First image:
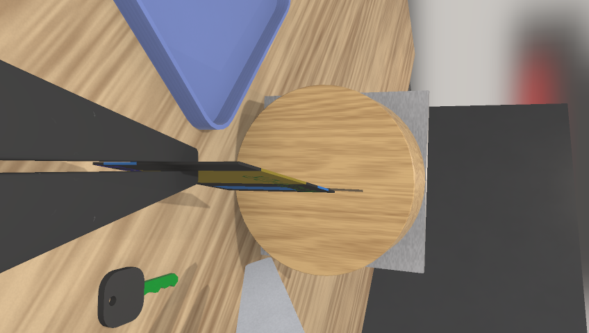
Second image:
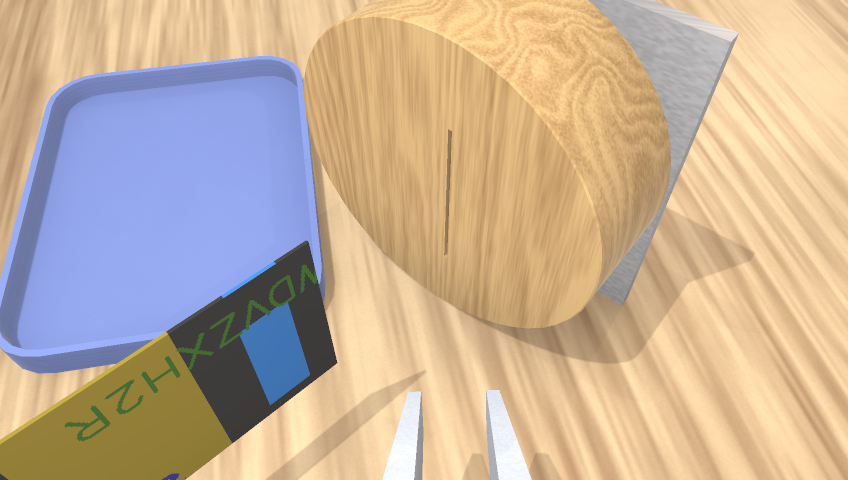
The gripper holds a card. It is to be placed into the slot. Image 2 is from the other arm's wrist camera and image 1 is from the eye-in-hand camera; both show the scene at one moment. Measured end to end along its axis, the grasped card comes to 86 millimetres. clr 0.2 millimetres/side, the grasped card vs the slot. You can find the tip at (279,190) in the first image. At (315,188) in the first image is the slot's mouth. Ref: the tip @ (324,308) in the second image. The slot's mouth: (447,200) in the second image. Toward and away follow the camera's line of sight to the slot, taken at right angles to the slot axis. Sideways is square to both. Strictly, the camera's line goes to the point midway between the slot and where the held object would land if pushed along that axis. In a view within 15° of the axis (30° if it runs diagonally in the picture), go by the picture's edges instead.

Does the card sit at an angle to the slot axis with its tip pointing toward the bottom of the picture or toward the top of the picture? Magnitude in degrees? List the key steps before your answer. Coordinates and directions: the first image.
Tip at (279,190)
50 mm back along its center line: (223,177)
If it were straight, that would be at (221,197)
The difference has a component of 19.2 px toward the top of the picture
At about 2.71 px/mm, that's 19.2 / 2.71 = 7.1 mm
Its rear end leans asin(7.1 / 50) = 8° that way, so its tip points toward the bottom of the picture
Final answer: Down, 8°
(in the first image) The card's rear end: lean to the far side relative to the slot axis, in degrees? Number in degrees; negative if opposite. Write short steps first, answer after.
Tip at (279,190)
50 mm back along its center line: (223,177)
If it were straight, that would be at (221,197)
The difference has a component of 3.1 px to the near side
At about 2.32 px/mm, that's 3.1 / 2.32 = 1.3 mm
Its rear end leans asin(1.3 / 50) = 1° that way, so its tip points to the far side
Final answer: -1
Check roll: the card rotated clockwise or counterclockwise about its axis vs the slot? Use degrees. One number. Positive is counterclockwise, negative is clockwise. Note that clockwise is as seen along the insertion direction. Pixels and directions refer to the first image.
2
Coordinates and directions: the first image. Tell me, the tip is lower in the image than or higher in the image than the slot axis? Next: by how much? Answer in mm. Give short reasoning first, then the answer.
Tip at (279,190), slot at (315,188)
Gap along the axis ≈ 49.6 mm
Pushed straight in, it lands at (317,186)
Its miss has a component of 2.0 px toward the top of the picture
Scale that way ≈ 1.77 px/mm
Offset = 2.0 / 1.77 = 1.1 mm
Final answer: Higher, 1.1 mm
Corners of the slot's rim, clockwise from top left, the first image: (274,185), (360,189), (360,191), (274,187)
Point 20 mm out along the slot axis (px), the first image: (302,190)
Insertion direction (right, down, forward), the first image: [0.40, 0.00, 0.92]
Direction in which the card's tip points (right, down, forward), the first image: [0.39, 0.14, 0.91]
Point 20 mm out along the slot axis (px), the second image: (403,242)
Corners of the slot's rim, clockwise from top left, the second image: (448,132), (451,134), (447,255), (444,253)
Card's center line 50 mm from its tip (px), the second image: (145,436)
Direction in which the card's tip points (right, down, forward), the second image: [0.74, -0.53, 0.42]
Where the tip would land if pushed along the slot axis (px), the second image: (444,196)
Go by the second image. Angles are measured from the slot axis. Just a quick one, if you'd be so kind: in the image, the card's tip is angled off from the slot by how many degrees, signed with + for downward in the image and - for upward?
+7°
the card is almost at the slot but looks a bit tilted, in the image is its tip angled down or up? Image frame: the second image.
its tip is angled down.
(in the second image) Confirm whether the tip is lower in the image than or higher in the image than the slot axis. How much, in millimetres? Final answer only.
Higher, 1.5 mm
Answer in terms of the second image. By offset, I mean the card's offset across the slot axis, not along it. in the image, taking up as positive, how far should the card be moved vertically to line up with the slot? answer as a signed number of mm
-1.5 mm
